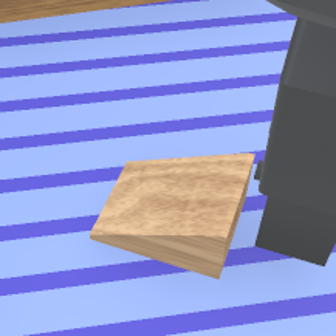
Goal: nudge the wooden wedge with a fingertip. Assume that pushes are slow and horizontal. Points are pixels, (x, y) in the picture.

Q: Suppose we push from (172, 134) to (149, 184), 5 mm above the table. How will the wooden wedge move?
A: It slides, and turns counterclockwise by about 15° (seen from above).
